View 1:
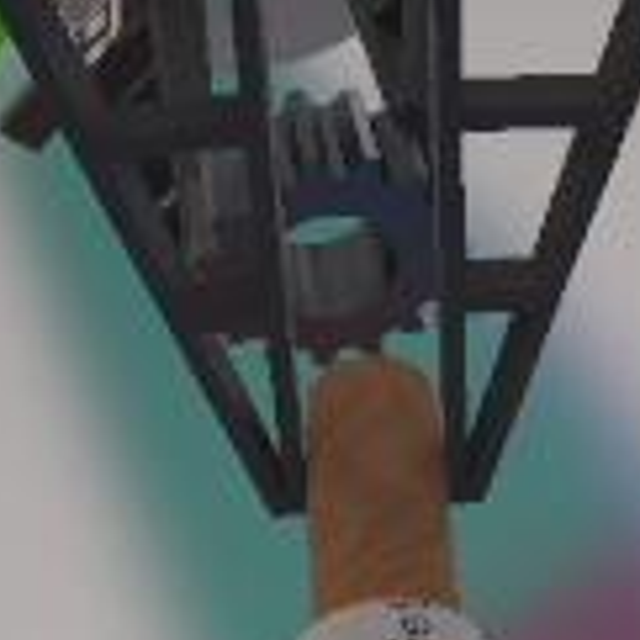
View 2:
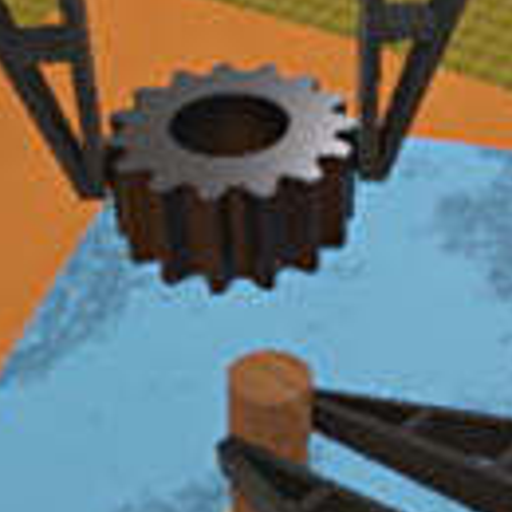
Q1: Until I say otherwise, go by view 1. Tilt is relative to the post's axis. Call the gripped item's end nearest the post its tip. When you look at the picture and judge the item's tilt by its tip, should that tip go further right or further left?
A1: The tip should go further left.
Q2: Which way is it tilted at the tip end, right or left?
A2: right
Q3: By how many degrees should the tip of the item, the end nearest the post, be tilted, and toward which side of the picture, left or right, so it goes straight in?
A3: 6.7° to the left
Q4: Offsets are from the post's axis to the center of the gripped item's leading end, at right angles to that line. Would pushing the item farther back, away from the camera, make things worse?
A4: Yes
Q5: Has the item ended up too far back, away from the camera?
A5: Yes
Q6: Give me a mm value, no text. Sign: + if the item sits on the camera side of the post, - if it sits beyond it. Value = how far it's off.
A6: -3.1
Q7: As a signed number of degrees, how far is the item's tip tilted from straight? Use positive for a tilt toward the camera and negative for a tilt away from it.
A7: -3.9°
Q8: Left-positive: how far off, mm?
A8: 3.3 mm
